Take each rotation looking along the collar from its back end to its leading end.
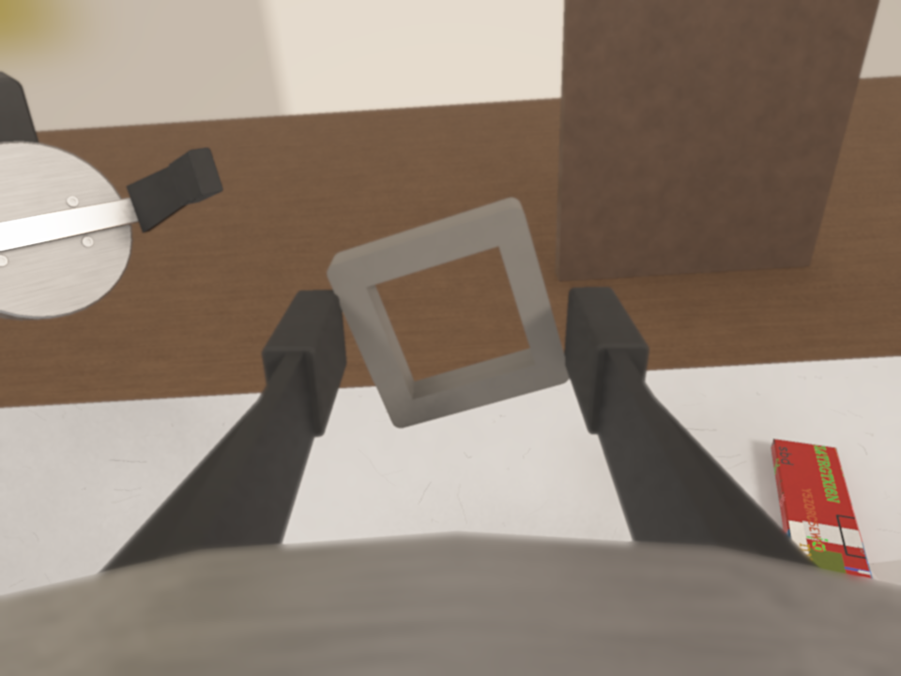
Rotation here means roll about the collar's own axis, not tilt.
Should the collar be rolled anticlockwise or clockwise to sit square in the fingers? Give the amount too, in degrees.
17.5° clockwise
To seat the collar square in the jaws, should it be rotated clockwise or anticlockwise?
Clockwise
